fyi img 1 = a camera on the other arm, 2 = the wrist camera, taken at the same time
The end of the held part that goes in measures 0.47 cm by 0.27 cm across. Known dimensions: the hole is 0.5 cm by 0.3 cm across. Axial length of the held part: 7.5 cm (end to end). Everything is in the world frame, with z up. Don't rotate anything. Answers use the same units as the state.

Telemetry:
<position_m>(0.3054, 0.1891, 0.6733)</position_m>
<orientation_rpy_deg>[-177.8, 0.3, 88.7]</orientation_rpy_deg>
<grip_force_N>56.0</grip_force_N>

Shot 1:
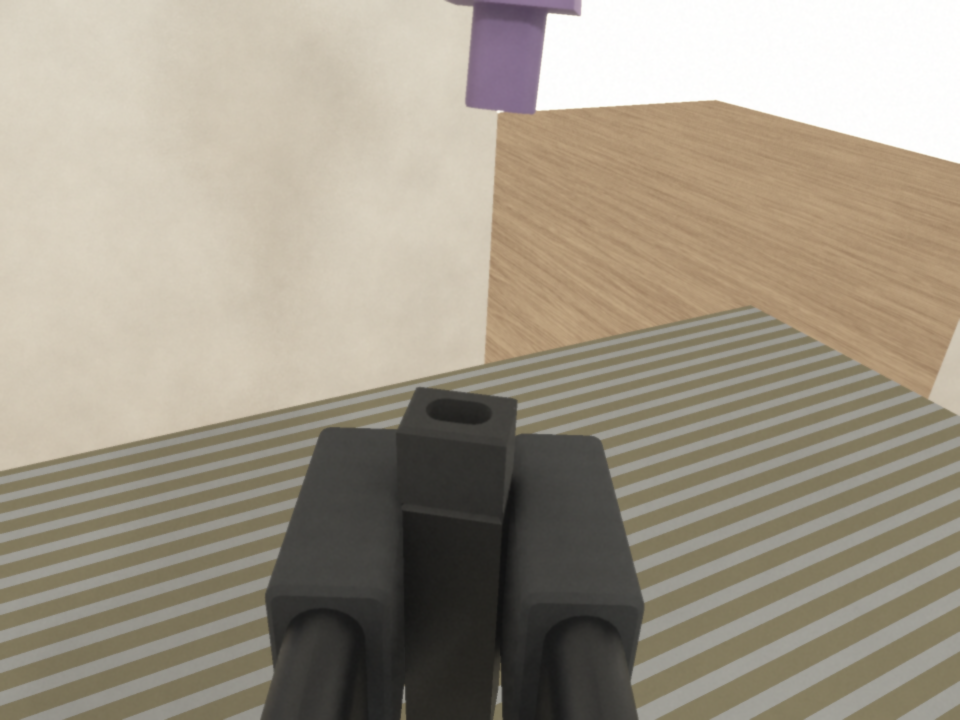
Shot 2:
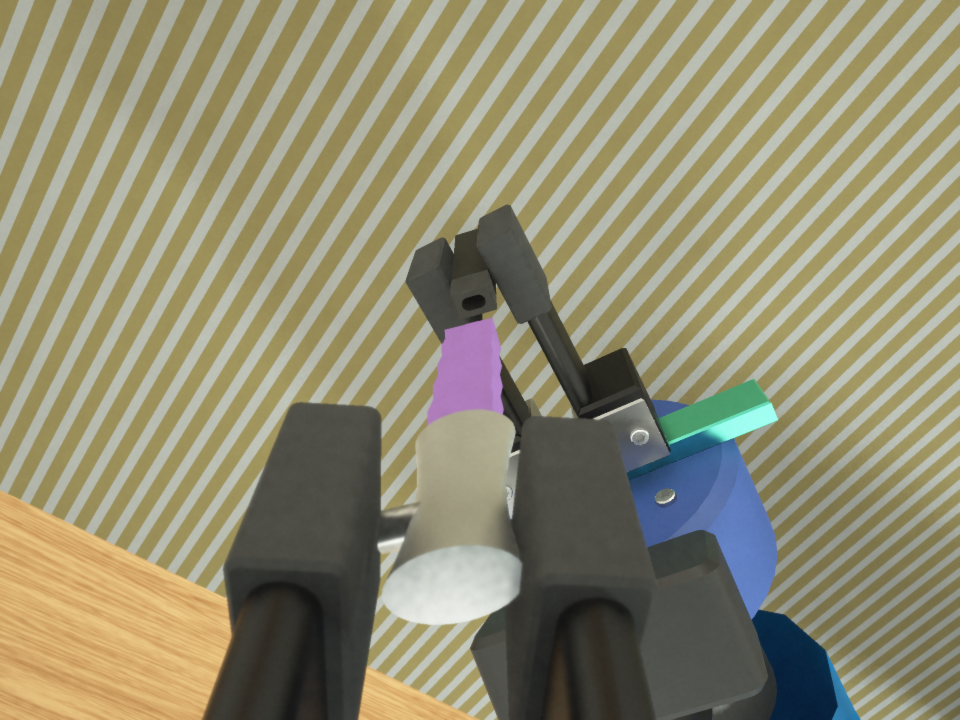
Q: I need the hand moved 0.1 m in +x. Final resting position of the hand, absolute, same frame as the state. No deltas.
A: (0.4054, 0.1891, 0.6733)
